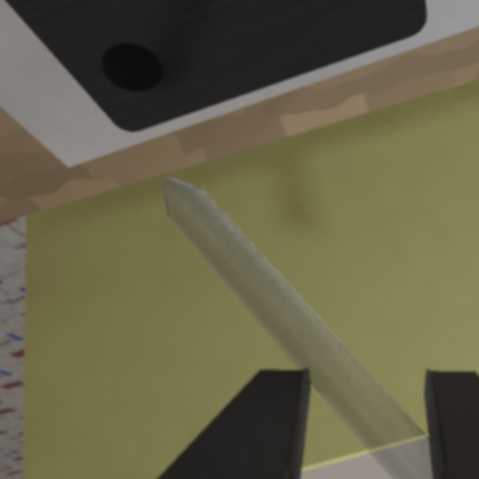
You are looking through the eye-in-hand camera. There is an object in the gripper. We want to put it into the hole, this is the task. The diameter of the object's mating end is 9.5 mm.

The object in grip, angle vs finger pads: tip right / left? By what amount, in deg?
left, 41°

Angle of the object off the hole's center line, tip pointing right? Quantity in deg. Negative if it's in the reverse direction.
-26

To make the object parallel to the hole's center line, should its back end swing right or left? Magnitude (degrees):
left, 26°

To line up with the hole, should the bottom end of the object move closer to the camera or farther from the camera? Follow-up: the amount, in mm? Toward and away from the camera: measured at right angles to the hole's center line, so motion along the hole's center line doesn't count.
closer, 17.2 mm

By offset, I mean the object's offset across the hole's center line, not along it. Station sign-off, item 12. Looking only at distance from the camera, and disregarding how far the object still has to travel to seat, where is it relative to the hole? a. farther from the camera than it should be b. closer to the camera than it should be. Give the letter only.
a
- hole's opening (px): (132, 68)
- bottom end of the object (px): (166, 181)
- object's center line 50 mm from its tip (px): (309, 343)
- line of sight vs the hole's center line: 40°
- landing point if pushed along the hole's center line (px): (160, 134)
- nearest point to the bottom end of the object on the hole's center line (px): (137, 119)
